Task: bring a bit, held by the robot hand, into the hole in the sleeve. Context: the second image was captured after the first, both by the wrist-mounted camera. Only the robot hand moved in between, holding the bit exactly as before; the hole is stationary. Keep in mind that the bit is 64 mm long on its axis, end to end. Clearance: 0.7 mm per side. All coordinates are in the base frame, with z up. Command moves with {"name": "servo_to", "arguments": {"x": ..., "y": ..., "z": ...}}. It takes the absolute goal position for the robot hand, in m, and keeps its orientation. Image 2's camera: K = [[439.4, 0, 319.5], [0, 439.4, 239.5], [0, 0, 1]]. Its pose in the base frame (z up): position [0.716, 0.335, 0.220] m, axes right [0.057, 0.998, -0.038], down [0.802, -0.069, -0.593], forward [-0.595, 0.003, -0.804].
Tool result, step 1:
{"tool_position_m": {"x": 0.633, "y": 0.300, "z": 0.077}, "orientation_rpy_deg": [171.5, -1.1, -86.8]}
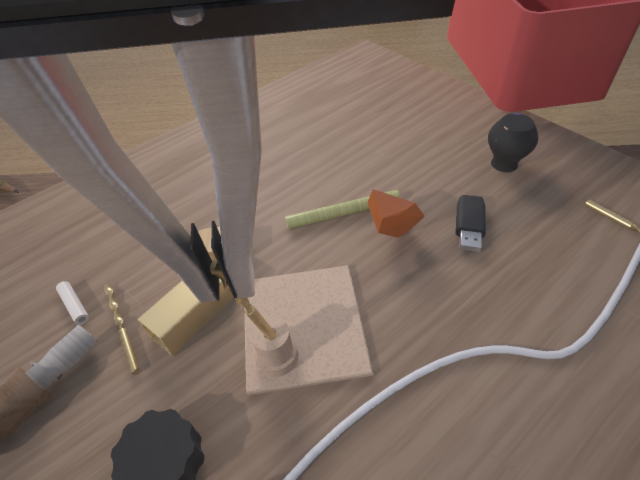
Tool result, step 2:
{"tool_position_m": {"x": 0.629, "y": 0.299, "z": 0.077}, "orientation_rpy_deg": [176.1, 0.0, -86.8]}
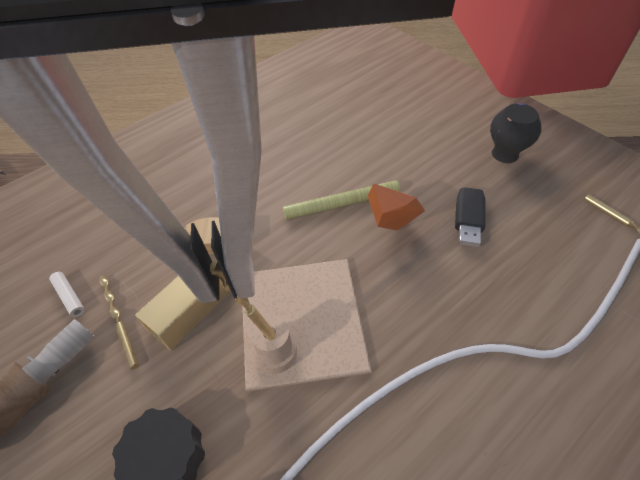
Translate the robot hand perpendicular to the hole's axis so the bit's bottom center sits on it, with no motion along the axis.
{"name": "servo_to", "arguments": {"x": 0.627, "y": 0.298, "z": 0.077}}

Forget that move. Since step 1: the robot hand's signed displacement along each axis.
{"x": -0.004, "y": -0.001, "z": 0.000}
